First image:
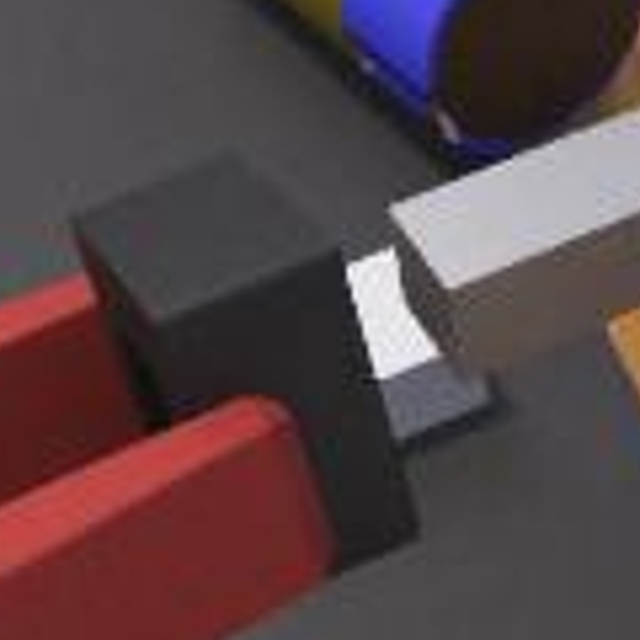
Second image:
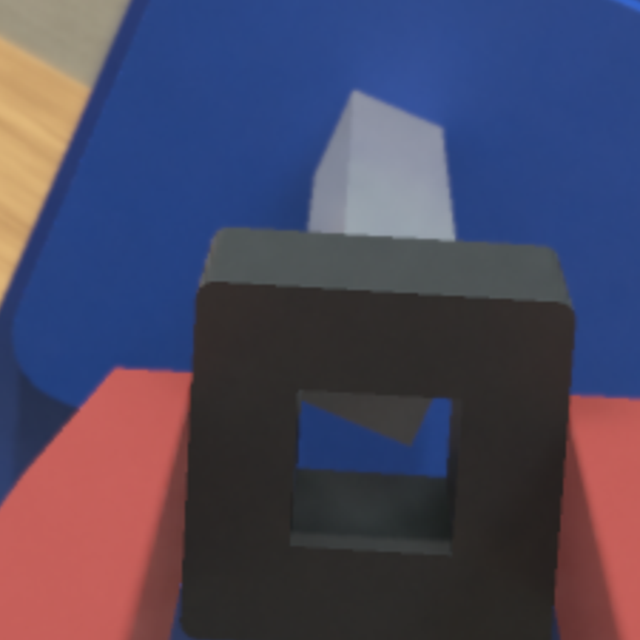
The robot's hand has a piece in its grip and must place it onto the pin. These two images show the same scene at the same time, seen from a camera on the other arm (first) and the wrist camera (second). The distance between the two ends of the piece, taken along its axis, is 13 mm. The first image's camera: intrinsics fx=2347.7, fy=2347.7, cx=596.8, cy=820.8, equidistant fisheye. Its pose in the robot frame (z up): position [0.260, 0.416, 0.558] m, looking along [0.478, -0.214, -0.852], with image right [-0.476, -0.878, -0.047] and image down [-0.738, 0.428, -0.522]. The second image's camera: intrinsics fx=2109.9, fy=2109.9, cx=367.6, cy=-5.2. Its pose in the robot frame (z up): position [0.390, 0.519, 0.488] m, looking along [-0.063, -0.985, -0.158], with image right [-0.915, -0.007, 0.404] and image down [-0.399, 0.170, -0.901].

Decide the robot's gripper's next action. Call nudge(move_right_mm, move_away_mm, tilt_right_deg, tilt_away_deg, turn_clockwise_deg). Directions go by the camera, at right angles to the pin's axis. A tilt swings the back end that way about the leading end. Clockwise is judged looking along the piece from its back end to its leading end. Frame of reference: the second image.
nudge(0.0, 0.0, 0, 1, 20)
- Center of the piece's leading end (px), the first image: (325, 338)
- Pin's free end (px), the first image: (424, 296)
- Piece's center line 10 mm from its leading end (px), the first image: (193, 393)
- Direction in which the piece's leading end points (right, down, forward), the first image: [0.88, -0.42, 0.22]
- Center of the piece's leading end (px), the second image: (376, 401)
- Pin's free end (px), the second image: (376, 362)
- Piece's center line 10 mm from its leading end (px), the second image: (375, 456)
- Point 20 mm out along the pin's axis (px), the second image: (375, 473)
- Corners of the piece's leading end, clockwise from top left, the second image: (213, 224), (560, 245), (535, 573), (196, 553)
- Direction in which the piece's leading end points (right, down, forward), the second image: [0.01, -0.16, 0.99]
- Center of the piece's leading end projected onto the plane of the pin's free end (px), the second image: (376, 362)
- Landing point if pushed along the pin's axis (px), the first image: (424, 296)
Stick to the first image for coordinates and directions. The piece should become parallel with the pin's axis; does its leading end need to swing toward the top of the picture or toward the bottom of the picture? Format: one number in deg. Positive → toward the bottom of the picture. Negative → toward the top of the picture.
-1
